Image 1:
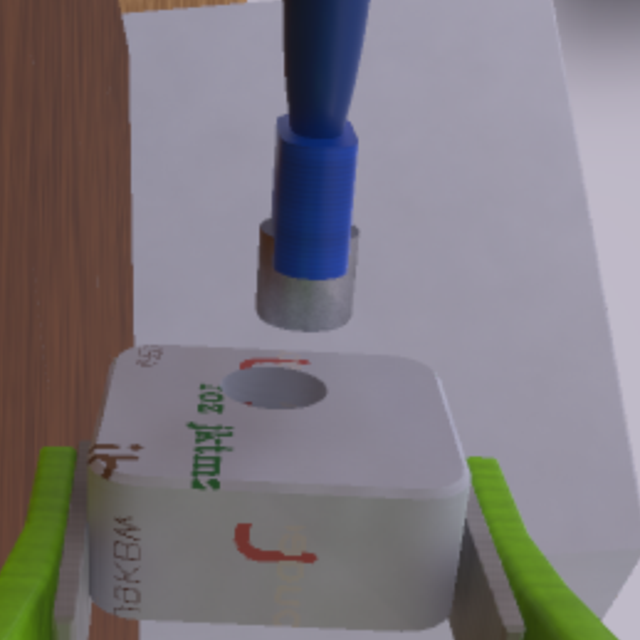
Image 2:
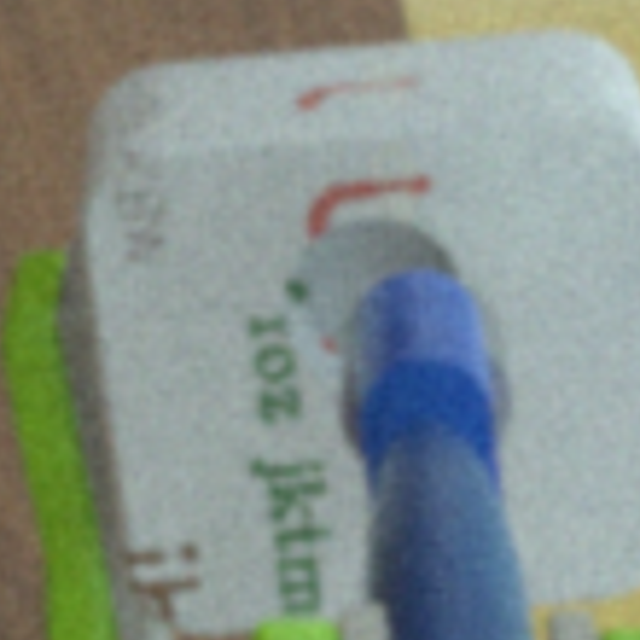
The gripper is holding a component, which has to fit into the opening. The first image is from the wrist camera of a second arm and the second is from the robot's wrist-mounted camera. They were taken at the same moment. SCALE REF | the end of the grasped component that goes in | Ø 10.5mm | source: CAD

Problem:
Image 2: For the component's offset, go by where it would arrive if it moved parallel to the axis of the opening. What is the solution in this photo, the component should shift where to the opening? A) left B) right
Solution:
A
